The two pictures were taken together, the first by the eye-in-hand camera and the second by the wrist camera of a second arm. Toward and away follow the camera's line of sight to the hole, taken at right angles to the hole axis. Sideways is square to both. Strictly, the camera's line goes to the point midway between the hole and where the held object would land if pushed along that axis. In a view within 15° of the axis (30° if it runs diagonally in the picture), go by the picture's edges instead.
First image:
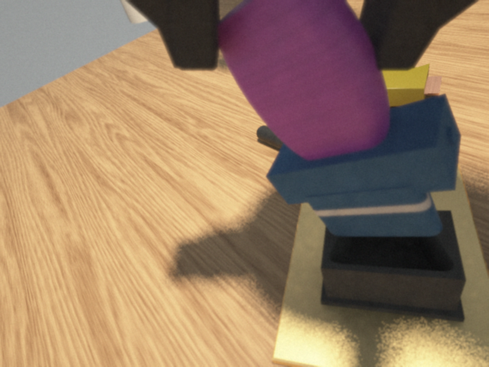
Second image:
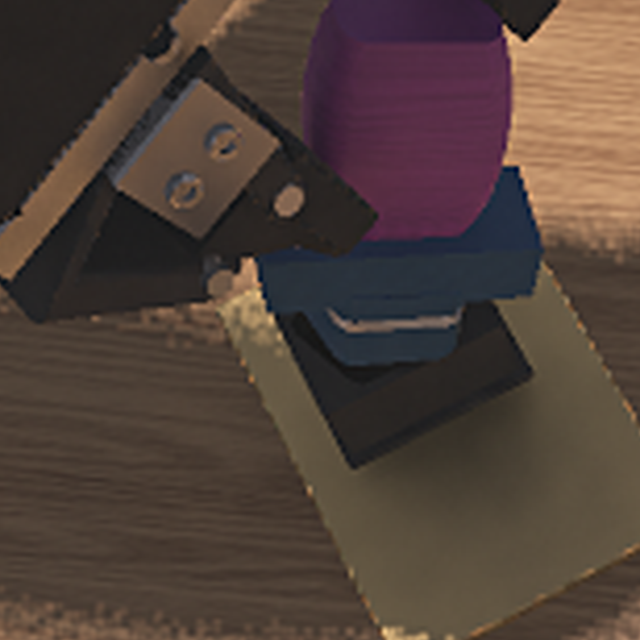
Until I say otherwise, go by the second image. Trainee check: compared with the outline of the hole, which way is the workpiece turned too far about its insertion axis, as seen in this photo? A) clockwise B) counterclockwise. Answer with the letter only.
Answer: A

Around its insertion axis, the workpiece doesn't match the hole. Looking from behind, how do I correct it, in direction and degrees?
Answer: Counter-clockwise by 13°

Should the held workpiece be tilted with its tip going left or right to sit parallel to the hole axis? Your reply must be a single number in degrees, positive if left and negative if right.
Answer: -21

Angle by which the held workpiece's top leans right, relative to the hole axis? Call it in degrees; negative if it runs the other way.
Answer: 21

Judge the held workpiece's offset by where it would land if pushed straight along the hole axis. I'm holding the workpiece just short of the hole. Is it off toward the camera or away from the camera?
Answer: It's off toward the camera.

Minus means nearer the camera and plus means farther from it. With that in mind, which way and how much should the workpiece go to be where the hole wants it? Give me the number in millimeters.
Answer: +4.9 mm
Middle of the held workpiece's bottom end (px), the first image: x=386, y=211
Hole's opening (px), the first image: x=386, y=238
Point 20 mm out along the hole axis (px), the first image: x=387, y=195
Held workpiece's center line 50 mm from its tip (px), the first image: x=307, y=81
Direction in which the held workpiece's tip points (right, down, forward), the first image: [0.58, 0.67, 0.46]
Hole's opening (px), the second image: x=387, y=320
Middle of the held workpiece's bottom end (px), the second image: x=386, y=321
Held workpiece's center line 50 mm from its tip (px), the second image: x=406, y=127
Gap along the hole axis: 7.4 mm
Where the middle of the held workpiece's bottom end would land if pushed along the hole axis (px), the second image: x=397, y=340
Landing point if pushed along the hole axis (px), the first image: x=386, y=226
